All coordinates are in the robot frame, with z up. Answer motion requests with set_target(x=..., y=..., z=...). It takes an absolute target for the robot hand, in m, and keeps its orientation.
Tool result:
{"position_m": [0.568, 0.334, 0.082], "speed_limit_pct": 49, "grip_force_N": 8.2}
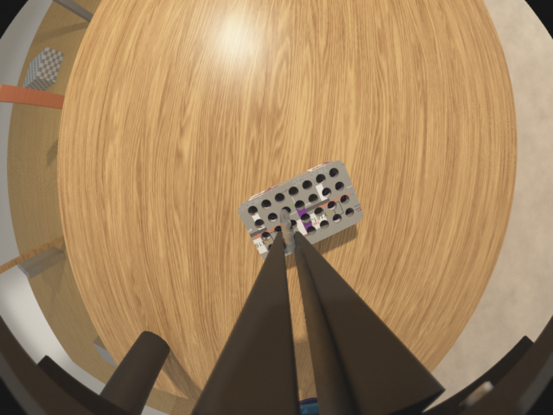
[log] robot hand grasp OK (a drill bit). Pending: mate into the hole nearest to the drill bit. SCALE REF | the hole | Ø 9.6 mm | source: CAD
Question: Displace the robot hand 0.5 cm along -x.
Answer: set_target(x=0.563, y=0.334, z=0.082)

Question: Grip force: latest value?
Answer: 8.2 N
